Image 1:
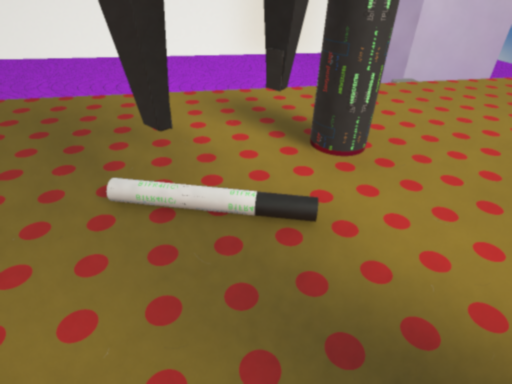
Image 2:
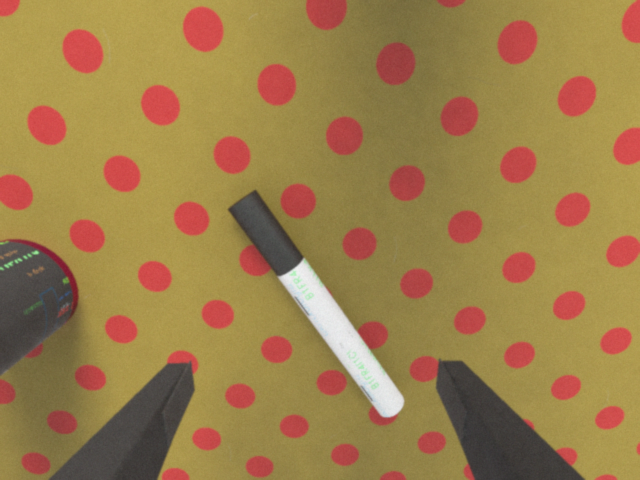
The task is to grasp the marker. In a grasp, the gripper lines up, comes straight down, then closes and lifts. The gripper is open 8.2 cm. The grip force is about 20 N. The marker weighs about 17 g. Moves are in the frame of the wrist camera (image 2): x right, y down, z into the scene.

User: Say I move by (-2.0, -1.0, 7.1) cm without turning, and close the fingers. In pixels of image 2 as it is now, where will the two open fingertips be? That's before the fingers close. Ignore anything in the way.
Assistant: (201, 307) and (357, 306)

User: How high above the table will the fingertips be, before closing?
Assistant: 0.3 cm

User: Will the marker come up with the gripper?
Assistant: Yes.

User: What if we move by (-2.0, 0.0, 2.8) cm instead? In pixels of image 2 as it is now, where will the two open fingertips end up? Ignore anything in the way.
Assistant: (166, 351) and (366, 349)

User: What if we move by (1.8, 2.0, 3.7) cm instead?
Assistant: (262, 391) and (451, 389)

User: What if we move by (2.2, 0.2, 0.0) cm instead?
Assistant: (258, 379) and (501, 377)

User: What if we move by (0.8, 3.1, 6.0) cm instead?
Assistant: (250, 393) and (416, 392)

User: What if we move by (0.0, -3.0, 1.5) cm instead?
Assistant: (206, 280) and (424, 279)

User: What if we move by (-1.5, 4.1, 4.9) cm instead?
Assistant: (196, 425) and (372, 423)

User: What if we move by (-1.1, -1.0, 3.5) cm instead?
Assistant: (194, 324) and (386, 322)
